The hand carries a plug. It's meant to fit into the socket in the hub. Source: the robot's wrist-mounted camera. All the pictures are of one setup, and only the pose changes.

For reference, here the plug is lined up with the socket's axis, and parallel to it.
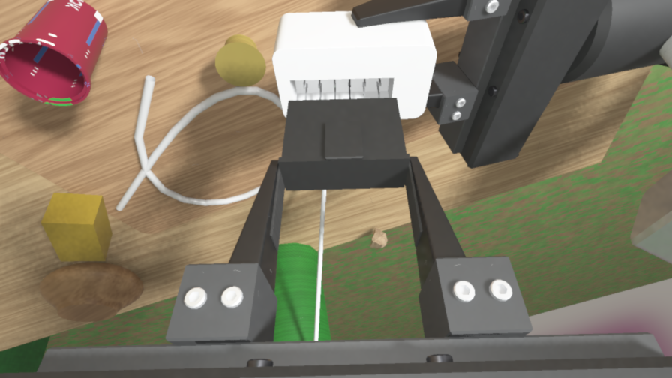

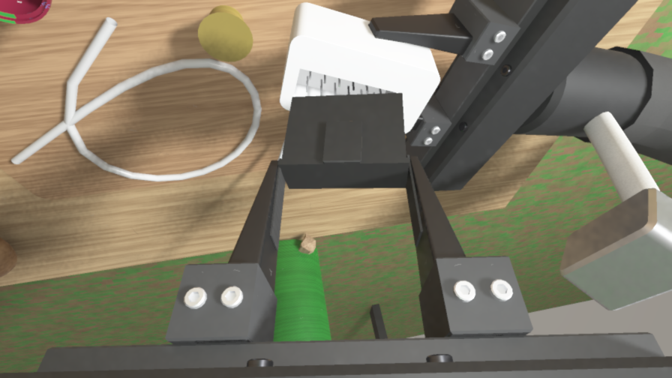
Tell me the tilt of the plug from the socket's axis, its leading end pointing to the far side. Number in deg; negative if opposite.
-7
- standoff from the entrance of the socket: 13 mm
